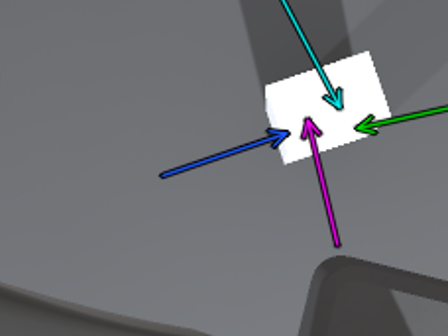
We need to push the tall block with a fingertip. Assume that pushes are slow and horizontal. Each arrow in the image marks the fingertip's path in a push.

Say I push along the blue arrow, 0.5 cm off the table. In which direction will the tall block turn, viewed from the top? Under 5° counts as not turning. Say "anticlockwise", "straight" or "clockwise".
straight
